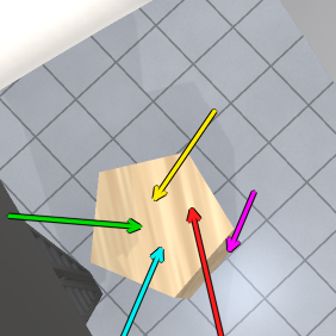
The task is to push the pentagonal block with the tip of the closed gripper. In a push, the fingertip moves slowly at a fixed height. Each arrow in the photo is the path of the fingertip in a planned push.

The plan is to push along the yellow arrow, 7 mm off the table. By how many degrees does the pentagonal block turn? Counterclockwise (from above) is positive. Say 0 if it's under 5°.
16
